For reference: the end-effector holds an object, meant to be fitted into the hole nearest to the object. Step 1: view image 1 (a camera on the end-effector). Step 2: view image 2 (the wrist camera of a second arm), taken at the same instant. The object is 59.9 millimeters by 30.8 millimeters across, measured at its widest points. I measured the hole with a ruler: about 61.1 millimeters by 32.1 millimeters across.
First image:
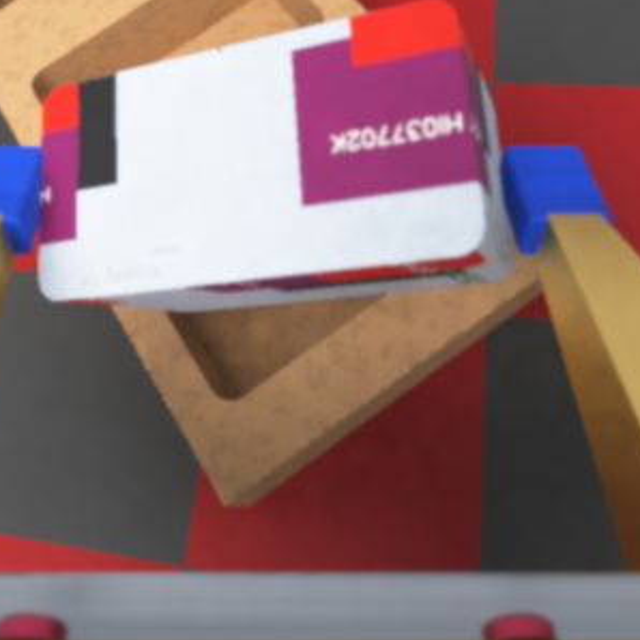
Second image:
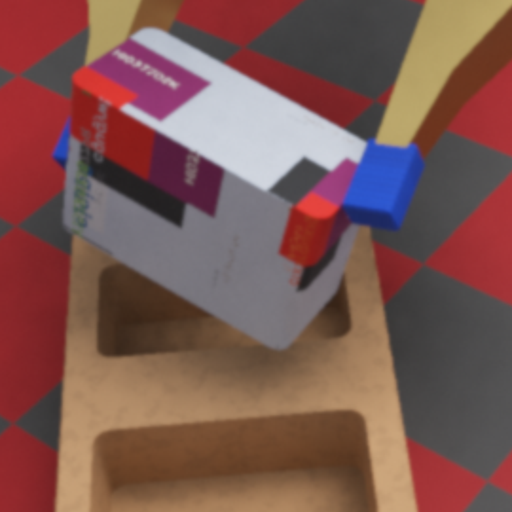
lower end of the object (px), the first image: (322, 207)
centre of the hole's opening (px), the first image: (315, 239)
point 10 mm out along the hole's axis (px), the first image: (308, 221)
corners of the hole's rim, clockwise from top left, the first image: (137, 267), (394, 91), (503, 211), (223, 410)
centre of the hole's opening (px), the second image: (222, 299)
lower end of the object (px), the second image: (203, 255)
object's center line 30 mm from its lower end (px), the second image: (226, 141)
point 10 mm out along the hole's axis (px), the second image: (217, 268)
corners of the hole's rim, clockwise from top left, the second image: (99, 265), (340, 244), (353, 336), (95, 359)
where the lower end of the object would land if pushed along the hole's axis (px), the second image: (209, 299)
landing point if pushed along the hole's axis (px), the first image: (330, 233)

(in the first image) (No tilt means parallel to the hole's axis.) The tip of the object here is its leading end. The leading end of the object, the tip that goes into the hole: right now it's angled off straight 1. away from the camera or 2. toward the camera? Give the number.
1

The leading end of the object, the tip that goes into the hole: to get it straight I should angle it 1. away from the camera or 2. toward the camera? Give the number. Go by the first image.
2

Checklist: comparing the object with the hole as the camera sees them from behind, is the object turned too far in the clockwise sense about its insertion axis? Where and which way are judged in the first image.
Yes

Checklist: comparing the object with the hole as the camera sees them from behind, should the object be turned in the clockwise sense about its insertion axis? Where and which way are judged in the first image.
No

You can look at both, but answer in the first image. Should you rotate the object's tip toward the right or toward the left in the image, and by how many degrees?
Toward the left, 15°

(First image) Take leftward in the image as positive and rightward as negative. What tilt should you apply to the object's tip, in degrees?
15°
